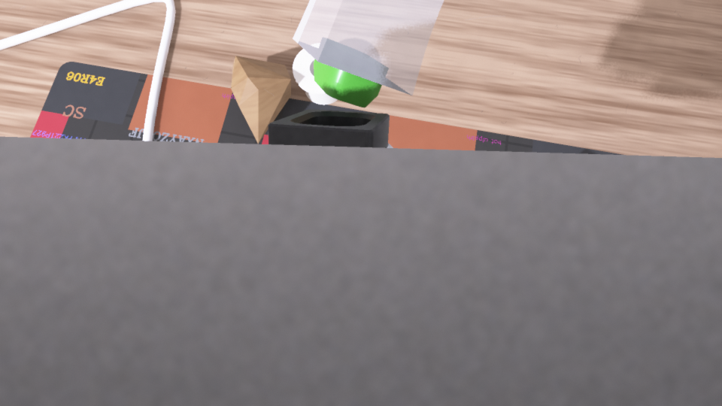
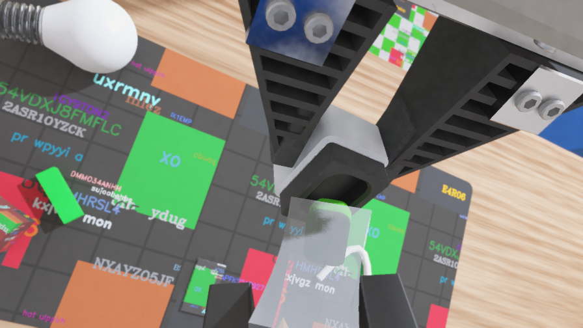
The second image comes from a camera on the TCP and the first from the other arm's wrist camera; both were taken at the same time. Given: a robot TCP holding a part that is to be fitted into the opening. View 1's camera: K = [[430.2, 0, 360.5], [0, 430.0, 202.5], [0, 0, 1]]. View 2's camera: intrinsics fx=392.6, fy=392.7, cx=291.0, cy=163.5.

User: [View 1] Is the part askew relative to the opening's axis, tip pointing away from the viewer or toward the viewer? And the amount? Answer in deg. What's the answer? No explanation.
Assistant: 6° away
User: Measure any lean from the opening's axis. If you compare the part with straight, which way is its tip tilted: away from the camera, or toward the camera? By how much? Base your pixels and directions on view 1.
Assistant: Away from the camera, 6 degrees
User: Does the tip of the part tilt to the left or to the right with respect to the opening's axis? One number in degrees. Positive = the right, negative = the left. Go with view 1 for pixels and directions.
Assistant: -19
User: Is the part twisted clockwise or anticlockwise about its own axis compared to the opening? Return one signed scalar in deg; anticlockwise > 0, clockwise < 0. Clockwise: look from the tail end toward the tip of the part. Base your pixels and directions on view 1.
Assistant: 32
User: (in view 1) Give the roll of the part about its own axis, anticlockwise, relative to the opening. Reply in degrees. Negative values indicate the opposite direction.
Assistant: 32
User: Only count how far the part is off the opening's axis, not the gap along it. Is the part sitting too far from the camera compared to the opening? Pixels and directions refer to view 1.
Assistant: Yes
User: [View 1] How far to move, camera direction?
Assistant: 2.6 mm toward the camera.
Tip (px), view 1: [339, 93]
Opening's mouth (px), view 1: [335, 118]
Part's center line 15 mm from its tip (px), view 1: [364, 25]
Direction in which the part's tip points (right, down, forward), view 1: [-0.37, 0.85, 0.37]
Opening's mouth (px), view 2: [333, 200]
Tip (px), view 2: [330, 218]
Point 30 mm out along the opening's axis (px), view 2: [350, 297]
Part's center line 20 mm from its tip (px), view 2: [319, 273]
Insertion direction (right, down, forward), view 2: [-0.07, -0.74, 0.66]
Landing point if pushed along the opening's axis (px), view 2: [328, 204]
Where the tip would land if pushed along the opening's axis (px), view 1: [338, 116]
